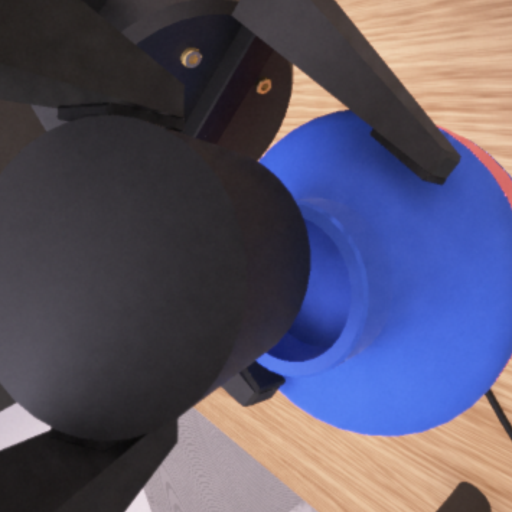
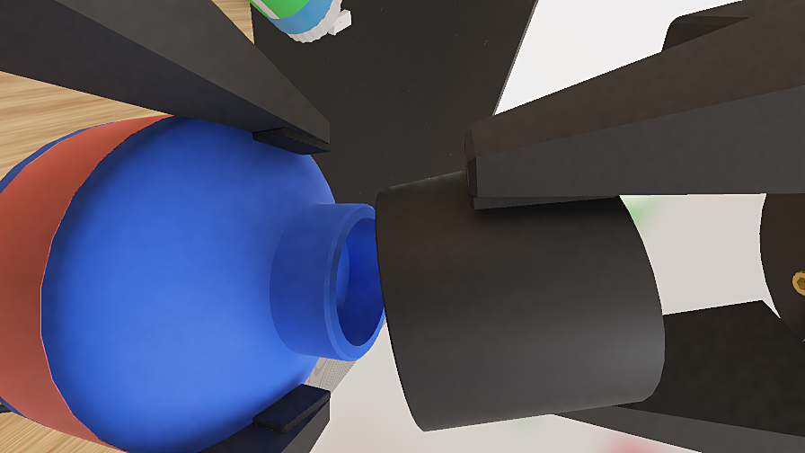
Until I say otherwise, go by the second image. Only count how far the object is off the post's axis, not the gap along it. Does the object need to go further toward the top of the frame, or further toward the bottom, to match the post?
Further toward the top
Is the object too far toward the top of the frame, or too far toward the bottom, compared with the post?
Too far toward the bottom
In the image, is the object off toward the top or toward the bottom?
Bottom
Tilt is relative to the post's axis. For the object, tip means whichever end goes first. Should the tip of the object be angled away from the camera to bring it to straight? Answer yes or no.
yes
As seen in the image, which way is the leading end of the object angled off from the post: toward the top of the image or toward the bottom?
bottom
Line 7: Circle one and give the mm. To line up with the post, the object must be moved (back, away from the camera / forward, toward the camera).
Back, away from the camera, 11 mm
